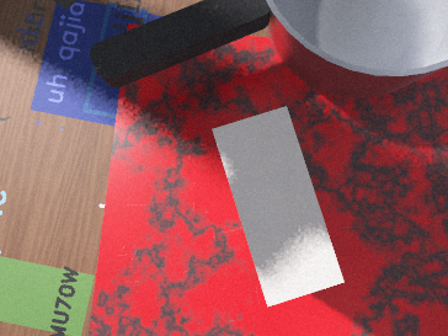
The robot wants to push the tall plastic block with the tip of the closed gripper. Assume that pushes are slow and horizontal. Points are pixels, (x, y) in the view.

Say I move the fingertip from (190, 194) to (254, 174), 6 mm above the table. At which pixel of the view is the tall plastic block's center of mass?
(266, 210)

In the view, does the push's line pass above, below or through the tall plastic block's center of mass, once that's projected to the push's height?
Above it

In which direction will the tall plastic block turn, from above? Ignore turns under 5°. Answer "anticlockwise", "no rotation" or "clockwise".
clockwise
